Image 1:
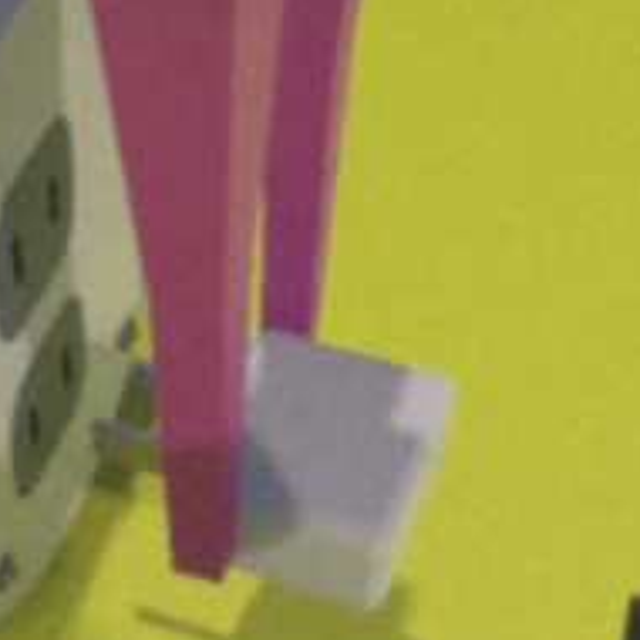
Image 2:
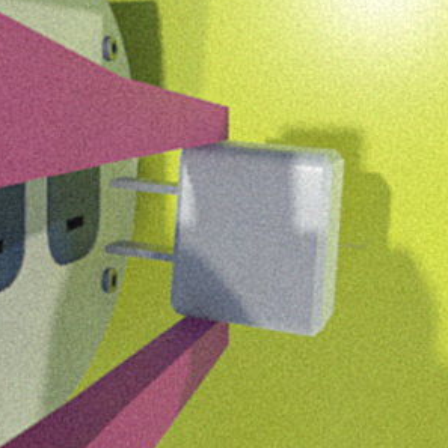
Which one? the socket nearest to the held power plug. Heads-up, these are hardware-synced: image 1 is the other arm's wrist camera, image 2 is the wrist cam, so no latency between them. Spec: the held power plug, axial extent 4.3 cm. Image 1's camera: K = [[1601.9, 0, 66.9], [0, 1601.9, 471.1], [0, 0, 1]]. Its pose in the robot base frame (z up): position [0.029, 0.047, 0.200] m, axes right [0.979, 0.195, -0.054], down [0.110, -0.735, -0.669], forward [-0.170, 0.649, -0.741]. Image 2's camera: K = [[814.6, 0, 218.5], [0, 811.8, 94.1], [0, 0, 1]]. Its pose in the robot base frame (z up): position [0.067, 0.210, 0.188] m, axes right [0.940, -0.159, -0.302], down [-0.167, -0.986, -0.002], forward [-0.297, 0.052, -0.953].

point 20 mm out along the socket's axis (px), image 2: (166, 195)
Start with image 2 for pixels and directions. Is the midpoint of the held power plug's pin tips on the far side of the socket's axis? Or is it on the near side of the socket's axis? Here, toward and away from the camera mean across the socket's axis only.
near side
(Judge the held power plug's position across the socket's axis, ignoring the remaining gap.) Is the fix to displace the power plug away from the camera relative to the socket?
Yes
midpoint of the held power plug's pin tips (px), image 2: (113, 213)
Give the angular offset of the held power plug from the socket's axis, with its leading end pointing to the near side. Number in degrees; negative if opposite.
1
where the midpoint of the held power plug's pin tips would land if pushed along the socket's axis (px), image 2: (64, 211)
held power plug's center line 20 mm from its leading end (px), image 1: (248, 444)
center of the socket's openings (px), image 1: (50, 395)
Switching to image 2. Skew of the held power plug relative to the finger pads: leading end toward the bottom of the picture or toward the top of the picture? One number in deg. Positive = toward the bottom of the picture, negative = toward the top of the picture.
-4
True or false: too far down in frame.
True
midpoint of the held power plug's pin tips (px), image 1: (112, 404)
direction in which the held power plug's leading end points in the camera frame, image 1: [-0.91, -0.28, 0.32]
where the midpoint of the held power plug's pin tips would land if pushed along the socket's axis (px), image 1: (39, 388)
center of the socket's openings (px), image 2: (75, 192)
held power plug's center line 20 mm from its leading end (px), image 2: (210, 225)
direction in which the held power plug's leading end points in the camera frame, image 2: [-0.95, -0.07, 0.30]
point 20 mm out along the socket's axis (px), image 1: (183, 427)
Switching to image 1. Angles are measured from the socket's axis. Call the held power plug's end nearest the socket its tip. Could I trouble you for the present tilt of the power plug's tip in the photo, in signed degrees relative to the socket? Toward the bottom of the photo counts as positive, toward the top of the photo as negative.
-3°
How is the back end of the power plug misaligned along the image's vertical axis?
Tilted down
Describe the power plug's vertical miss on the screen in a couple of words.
Too far up
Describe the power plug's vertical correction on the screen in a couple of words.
Move it down
